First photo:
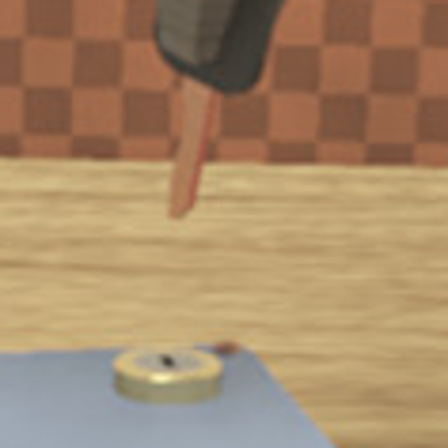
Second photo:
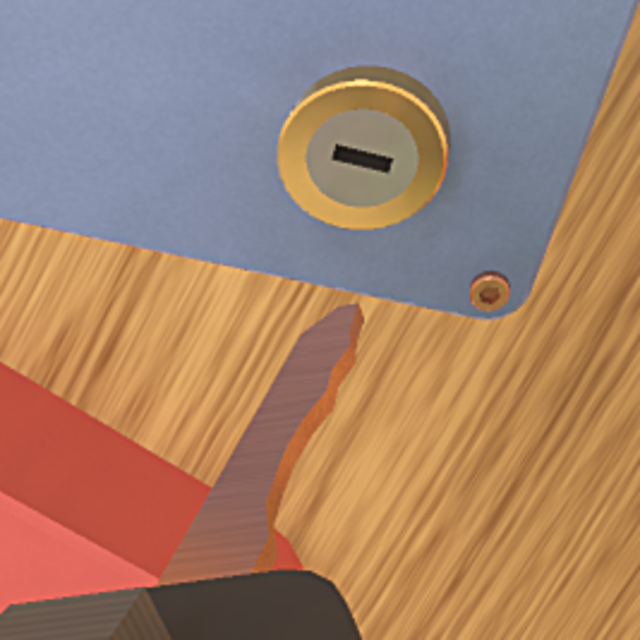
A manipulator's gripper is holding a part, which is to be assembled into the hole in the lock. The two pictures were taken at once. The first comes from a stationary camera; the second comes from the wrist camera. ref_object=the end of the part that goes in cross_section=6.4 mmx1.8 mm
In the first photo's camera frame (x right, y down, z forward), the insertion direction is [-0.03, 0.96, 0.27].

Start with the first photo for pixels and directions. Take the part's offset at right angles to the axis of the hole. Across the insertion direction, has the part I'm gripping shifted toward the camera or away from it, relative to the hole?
It has shifted away from the camera.
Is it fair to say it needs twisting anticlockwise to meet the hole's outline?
No
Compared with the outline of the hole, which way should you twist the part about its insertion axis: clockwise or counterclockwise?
Twist it clockwise.
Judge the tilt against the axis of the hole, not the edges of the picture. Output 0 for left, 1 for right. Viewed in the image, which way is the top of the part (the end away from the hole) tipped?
1
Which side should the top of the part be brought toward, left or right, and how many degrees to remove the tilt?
Left, 8°
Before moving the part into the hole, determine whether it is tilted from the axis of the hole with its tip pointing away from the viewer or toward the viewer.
away
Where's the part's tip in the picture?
[174, 217]
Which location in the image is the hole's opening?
[168, 362]
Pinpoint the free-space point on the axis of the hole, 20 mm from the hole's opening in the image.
[172, 252]
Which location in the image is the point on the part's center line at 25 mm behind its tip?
[201, 84]
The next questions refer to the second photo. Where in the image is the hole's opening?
[362, 158]
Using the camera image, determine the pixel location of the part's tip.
[351, 312]
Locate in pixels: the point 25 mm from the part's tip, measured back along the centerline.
[209, 587]
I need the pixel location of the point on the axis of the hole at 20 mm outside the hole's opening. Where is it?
[328, 259]
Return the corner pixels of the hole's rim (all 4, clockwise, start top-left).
[336, 143], [393, 158], [388, 173], [331, 159]
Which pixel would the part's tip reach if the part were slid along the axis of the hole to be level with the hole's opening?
[389, 174]
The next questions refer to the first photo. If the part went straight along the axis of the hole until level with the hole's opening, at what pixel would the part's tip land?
[169, 356]
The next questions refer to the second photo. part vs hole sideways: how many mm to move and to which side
3 mm, left
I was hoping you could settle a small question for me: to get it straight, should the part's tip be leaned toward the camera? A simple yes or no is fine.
No
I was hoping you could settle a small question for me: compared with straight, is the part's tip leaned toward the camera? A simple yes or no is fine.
Yes
